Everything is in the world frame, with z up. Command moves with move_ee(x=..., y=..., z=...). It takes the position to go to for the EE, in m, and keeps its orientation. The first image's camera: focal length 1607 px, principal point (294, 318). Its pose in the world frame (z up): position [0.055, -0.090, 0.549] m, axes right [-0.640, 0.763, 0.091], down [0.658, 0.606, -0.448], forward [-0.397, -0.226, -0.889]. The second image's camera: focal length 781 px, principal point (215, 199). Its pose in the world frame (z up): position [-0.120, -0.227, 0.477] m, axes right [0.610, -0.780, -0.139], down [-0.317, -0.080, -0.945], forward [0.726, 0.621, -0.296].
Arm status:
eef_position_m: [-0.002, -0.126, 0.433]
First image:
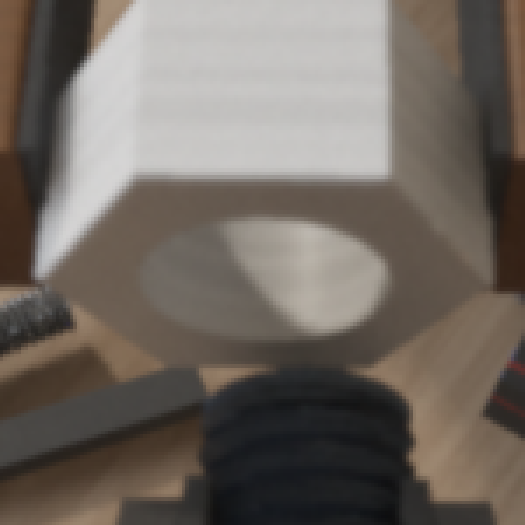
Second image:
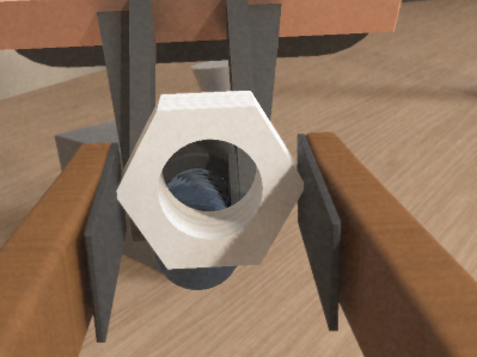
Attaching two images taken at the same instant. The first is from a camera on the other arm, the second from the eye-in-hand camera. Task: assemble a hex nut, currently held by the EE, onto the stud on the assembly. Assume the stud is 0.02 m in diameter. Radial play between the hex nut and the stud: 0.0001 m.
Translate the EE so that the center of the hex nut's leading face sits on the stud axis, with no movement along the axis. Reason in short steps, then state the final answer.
Now at [-0.002, -0.126, 0.433]
Move by [-0.003, 0.004, -0.020]
x: -0.002 - 0.003 = -0.005
y: -0.126 + 0.004 = -0.122
z: 0.433 - 0.020 = 0.413
Final answer: move_ee(x=-0.005, y=-0.122, z=0.413)

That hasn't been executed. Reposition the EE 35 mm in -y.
move_ee(x=-0.002, y=-0.161, z=0.433)
